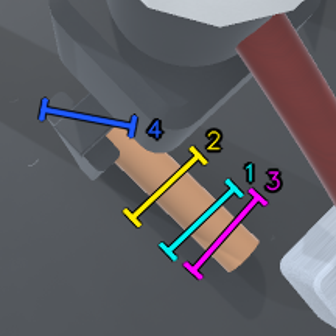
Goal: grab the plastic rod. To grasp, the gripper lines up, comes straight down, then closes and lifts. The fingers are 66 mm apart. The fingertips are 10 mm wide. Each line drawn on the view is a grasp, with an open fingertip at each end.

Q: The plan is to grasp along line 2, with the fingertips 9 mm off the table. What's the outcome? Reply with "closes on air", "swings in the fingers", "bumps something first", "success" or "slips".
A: success
